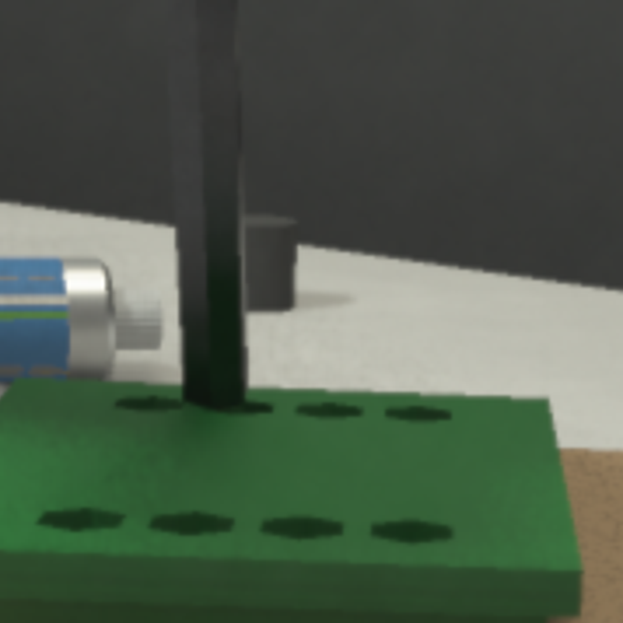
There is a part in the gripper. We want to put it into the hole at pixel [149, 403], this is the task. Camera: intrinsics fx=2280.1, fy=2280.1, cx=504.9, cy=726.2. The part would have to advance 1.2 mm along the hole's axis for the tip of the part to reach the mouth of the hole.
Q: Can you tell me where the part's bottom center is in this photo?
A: (216, 397)
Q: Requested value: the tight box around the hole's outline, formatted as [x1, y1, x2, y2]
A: [113, 396, 185, 411]
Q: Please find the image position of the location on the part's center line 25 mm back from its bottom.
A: (209, 222)
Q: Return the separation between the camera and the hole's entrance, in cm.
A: 31.7 cm
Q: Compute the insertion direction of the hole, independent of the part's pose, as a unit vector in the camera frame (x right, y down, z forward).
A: [-0.04, 0.94, 0.34]
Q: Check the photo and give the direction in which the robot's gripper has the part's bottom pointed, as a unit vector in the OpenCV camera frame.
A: [-0.04, 0.83, 0.56]
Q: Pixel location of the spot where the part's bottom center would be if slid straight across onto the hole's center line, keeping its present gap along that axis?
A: (149, 395)
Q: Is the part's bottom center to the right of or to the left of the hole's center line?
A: right
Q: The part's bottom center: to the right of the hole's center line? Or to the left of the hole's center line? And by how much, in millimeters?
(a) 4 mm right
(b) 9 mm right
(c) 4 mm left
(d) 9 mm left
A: b
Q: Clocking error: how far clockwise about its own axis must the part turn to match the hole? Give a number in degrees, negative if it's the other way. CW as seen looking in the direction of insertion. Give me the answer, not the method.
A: -2
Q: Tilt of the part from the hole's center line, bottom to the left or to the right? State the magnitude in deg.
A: 2° right
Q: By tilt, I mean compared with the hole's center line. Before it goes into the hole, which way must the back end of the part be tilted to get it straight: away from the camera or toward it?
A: The back end must be tilted 14° away from the camera.
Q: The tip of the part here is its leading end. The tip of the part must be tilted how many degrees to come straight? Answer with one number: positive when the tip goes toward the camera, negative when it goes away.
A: +14°
